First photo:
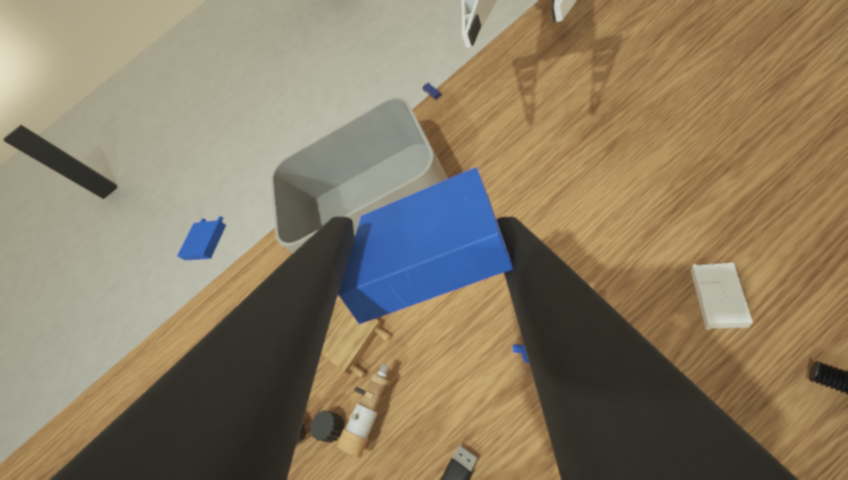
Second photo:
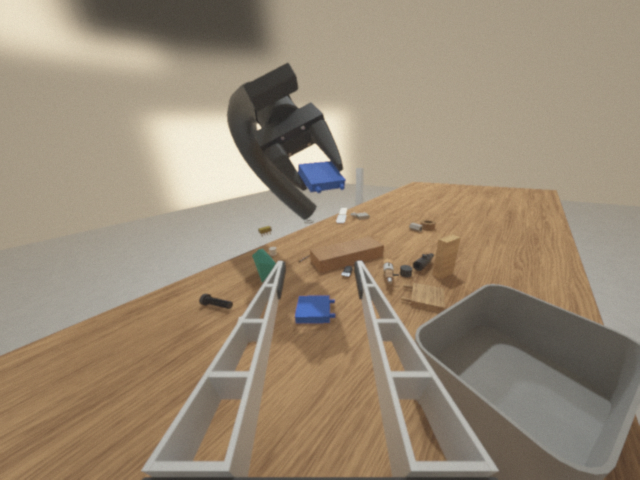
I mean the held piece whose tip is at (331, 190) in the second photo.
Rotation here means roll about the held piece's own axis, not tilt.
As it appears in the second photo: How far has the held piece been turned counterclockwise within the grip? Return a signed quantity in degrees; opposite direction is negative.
-24
